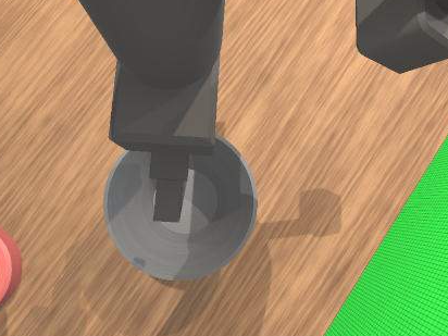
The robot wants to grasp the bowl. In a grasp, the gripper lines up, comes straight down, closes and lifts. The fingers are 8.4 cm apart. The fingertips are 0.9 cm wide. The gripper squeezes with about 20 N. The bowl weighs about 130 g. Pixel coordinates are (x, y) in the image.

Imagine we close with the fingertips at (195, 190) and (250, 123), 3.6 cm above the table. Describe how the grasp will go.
It swings in the fingers, since they grip too far from its center of mass.
